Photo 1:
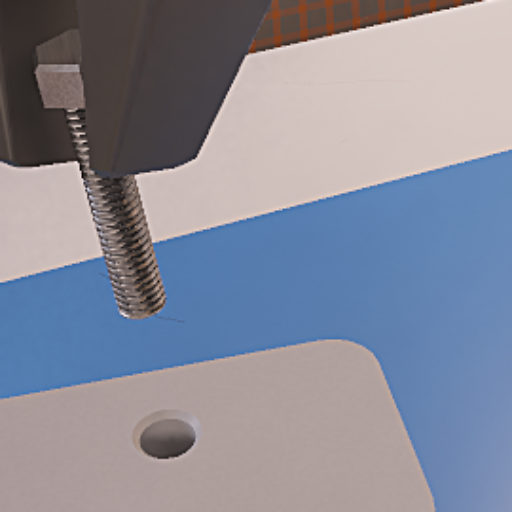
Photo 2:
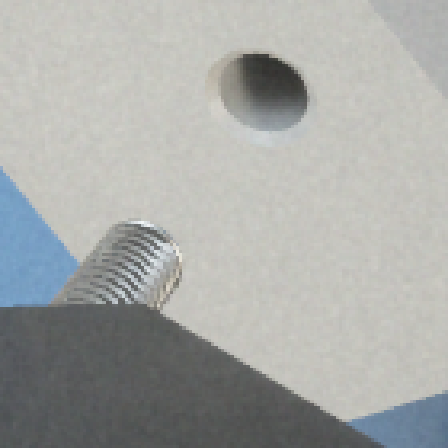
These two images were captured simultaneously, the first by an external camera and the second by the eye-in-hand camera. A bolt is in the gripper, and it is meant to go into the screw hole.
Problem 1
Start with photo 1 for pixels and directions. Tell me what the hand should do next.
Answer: Tilt the bolt's tail end 6 degrees right and 4 degrees to the near side, pivoting on its tip. Shift the bolt 0.1 cm right and 0.2 cm to the far side. Then slide it straight in.
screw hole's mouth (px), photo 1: [167, 433]
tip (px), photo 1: [143, 305]
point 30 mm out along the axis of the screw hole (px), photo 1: [141, 244]
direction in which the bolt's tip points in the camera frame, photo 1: [0.18, 0.87, 0.47]
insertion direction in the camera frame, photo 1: [0.06, 0.85, 0.52]
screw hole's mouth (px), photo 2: [259, 98]
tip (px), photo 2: [143, 256]
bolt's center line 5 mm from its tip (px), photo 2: [117, 291]
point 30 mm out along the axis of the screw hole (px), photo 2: [130, 327]
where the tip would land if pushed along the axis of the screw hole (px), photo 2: [236, 98]
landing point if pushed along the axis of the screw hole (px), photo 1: [161, 443]
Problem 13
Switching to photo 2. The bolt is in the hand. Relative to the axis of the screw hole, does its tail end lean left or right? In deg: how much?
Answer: left, 3 degrees
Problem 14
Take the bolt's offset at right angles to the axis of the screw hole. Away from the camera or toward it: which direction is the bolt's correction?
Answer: Toward the camera.
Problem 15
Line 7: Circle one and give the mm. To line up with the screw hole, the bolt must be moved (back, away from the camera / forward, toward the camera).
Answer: Forward, toward the camera, 1 mm
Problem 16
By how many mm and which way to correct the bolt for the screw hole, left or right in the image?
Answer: 2 mm right
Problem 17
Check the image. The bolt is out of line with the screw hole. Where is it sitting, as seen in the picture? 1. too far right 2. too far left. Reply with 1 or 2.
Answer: 2
